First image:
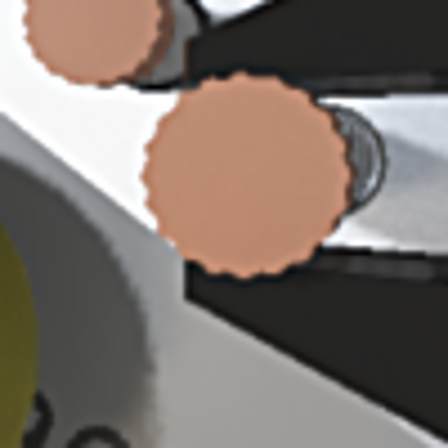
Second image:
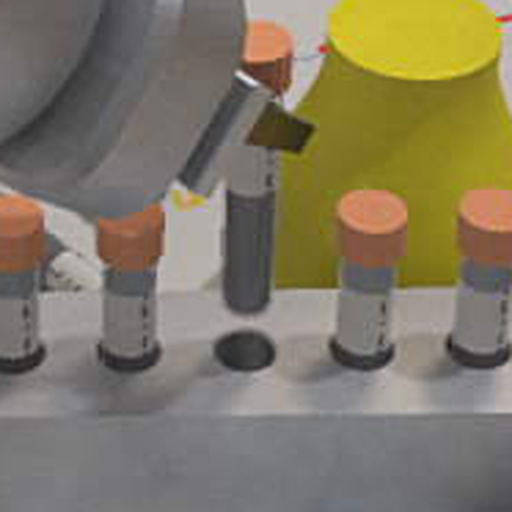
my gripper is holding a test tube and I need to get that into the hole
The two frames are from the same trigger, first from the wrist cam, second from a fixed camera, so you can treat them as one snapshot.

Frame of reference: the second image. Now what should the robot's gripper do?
Move the test tube 0.7 mm away from the camera. Then guide it straight in.
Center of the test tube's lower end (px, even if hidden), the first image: (319, 160)
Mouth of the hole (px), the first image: (322, 161)
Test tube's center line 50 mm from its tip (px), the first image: (273, 169)
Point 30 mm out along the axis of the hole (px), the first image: (300, 165)
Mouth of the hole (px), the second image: (245, 349)
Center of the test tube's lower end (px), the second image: (245, 303)
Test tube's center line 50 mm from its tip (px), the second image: (253, 125)
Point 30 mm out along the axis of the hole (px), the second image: (249, 248)
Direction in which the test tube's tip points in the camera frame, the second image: [0.04, 0.85, 0.53]
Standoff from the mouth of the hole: 14.4 mm
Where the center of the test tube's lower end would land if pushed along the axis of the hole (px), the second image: (243, 351)
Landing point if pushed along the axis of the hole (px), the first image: (328, 159)
